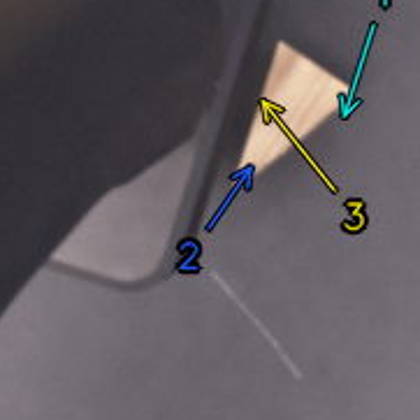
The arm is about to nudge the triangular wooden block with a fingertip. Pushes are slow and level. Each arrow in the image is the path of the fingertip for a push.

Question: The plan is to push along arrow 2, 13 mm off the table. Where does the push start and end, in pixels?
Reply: From [208, 229] to [250, 167]

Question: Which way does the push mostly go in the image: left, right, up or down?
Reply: up

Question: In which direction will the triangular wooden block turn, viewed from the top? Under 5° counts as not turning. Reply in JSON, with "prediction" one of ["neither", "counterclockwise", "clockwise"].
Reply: {"prediction": "neither"}
